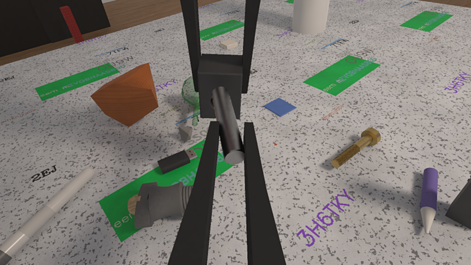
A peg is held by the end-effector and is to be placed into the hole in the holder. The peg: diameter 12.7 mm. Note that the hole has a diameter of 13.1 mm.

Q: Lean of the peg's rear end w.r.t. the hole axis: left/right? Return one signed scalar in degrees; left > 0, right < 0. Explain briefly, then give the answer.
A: Tip at (220, 93)
50 mm back along its center line: (231, 142)
If it were straight, that would be at (215, 140)
The difference has a component of 16.2 px right
At about 1.7 px/mm, that's 16.2 / 1.7 = 9.5 mm
Its rear end leans asin(9.5 / 50) = 11° that way, so its tip points left
Answer: -11
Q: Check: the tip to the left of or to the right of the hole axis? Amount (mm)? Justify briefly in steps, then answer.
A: Tip at (220, 93), hole at (218, 102)
Gap along the axis ≈ 9.8 mm
Pushed straight in, it lands at (220, 86)
Its miss has a component of 0.6 px right
Scale that way ≈ 1.3 px/mm
Offset = 0.6 / 1.3 = 0.5 mm
Answer: 0.5 mm right
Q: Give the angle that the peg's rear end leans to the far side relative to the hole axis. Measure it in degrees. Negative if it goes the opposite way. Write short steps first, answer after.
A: Tip at (220, 93)
50 mm back along its center line: (231, 142)
If it were straight, that would be at (215, 140)
The difference has a component of 1.9 px to the far side
At about 1.25 px/mm, that's 1.9 / 1.25 = 1.5 mm
Its rear end leans asin(1.5 / 50) = 2° that way, so its tip points to the near side
Answer: 2
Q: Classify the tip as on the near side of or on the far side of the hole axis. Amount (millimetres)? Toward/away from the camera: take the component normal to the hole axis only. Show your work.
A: Tip at (220, 93), hole at (218, 102)
Gap along the axis ≈ 9.8 mm
Pushed straight in, it lands at (220, 86)
Its miss has a component of 16.5 px to the near side
Scale that way ≈ 1.1 px/mm
Offset = 16.5 / 1.1 = 15.0 mm
Answer: 15.0 mm to the near side
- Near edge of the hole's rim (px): (219, 95)
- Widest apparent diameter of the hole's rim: 17 px
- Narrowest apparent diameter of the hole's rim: 14 px
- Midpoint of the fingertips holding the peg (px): (231, 130)
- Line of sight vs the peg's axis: 36 degrees
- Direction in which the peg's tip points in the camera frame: [-0.18, -0.68, 0.71]
